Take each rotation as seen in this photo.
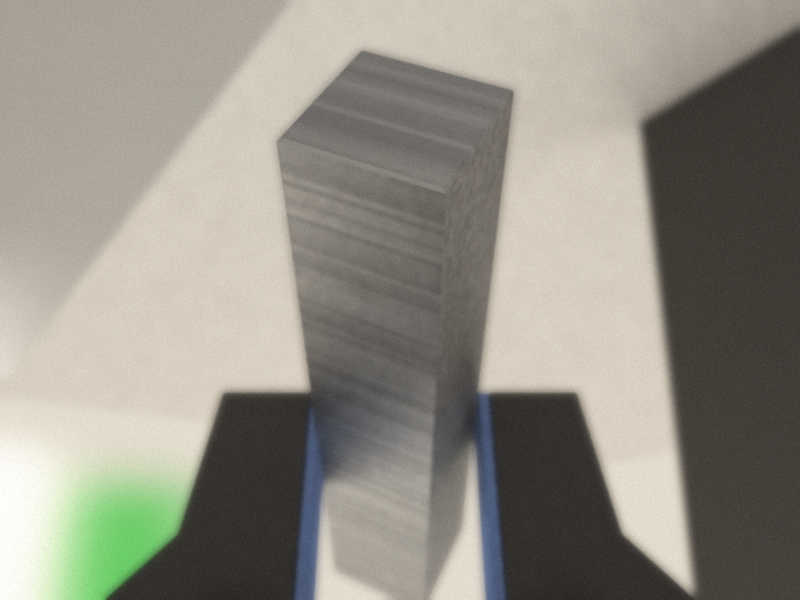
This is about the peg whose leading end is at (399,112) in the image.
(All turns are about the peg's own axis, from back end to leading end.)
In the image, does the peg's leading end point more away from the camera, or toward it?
Toward
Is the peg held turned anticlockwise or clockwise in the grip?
Clockwise
